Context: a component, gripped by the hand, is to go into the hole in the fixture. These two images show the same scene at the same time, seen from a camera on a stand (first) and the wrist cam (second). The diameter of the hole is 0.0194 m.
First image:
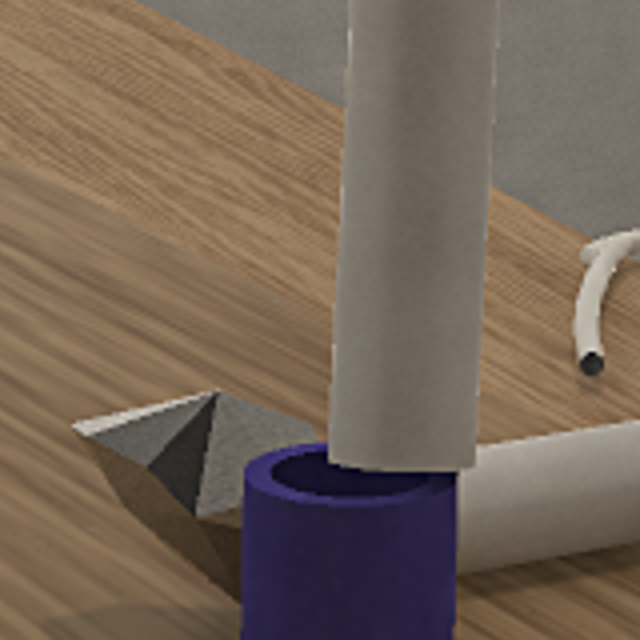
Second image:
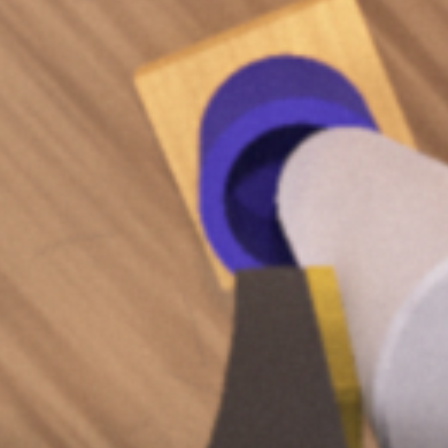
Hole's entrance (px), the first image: [351, 472]
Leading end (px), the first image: [401, 462]
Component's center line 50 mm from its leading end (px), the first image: [422, 41]
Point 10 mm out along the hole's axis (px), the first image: [353, 391]
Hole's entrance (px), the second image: [300, 199]
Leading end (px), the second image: [349, 198]
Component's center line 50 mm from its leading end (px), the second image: [393, 244]
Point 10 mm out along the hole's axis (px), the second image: [305, 220]
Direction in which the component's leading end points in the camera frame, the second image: [0.02, 0.09, 1.00]
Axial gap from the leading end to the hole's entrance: 1.7 mm
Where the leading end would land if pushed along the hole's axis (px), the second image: [347, 195]
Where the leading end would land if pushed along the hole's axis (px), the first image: [401, 475]
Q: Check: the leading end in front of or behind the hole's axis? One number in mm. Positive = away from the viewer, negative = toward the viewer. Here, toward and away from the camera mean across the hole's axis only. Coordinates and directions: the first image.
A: -0.8
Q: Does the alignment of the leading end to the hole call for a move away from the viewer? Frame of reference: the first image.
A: Yes
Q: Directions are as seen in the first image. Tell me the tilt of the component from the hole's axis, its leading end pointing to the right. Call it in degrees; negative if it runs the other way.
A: -2
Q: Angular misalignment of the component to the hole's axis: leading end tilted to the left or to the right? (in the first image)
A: Left
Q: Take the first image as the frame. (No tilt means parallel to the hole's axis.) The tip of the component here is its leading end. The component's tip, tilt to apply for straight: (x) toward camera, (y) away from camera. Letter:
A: y
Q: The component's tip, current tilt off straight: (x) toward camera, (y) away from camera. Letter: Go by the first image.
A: x
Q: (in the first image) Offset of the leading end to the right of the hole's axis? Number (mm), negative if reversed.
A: +5.9
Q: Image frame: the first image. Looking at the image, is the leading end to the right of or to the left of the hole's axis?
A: Right
